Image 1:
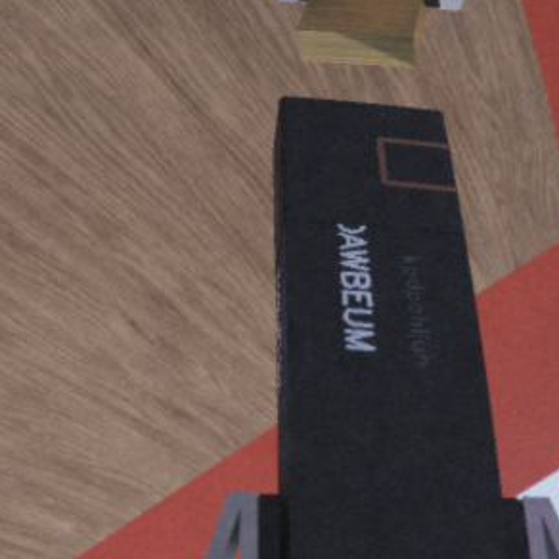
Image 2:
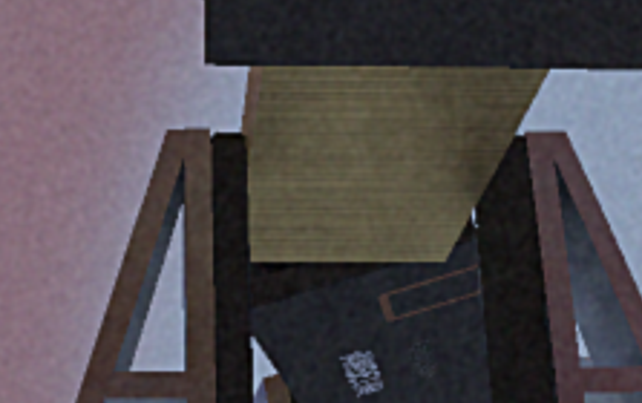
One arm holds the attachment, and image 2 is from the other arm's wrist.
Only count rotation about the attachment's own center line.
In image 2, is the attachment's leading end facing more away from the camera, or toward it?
toward
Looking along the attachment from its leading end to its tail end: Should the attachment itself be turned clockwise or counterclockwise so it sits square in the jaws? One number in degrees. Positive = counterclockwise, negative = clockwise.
-4
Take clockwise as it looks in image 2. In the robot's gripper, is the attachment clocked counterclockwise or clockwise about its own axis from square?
counterclockwise
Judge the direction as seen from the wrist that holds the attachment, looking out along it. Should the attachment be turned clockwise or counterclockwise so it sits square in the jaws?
counterclockwise
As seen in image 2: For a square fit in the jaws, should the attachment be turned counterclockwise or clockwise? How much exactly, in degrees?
4° clockwise
